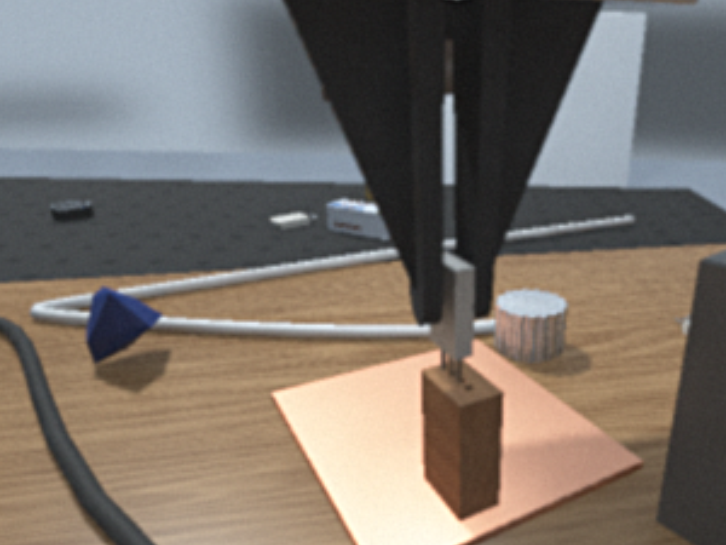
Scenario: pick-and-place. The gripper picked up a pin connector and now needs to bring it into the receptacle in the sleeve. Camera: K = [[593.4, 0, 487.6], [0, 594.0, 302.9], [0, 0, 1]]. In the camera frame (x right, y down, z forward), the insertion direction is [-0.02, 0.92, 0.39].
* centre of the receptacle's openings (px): (461, 380)
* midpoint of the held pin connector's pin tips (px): (450, 375)
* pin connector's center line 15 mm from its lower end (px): (451, 314)
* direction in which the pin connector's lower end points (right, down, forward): [-0.03, 0.92, 0.39]
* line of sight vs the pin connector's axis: 60.3°

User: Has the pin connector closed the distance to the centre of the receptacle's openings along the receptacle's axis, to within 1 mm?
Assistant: yes
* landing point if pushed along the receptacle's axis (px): (450, 377)

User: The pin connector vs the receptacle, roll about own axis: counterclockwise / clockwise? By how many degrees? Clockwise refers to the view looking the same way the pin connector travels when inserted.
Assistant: Unclear from this view: somewhere between 18.0° clockwise and 14.0° counterclockwise. A closer look or another angle would help.

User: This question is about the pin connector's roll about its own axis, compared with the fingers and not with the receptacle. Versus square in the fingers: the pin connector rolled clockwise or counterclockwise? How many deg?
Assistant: Unclear from this view: somewhere between 8.0° counterclockwise and 39.0° counterclockwise. A closer look or another angle would help.

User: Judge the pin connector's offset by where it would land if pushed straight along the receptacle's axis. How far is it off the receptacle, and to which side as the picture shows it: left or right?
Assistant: 2 mm to the left
